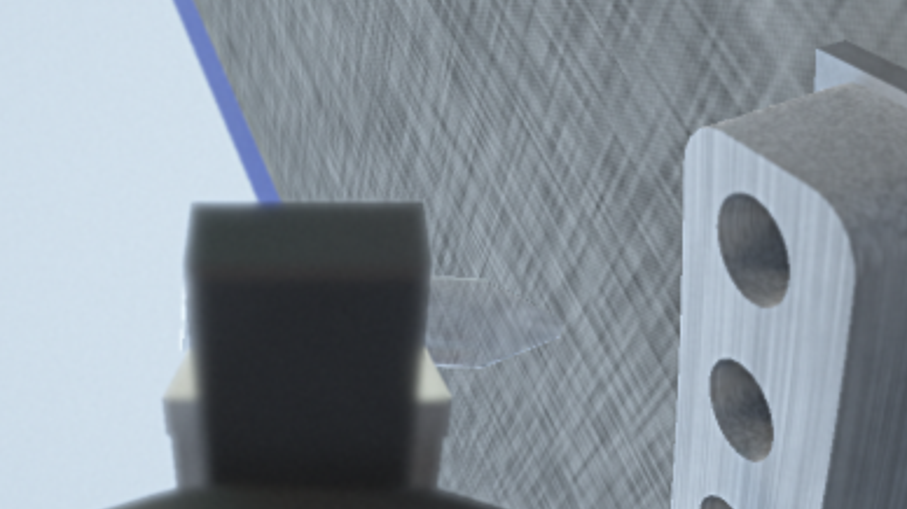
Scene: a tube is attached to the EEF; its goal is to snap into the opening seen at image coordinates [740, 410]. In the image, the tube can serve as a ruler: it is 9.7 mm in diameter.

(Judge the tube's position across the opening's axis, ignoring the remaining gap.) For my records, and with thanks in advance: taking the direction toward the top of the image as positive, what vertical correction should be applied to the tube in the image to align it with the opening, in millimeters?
-16.3 mm
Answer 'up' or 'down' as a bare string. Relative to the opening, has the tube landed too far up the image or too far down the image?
up
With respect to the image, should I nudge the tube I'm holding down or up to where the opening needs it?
down
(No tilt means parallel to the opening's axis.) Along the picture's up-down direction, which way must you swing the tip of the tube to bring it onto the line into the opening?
Upward
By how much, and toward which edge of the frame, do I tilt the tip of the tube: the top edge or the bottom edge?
21° toward the top edge
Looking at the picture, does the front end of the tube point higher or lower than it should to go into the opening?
lower
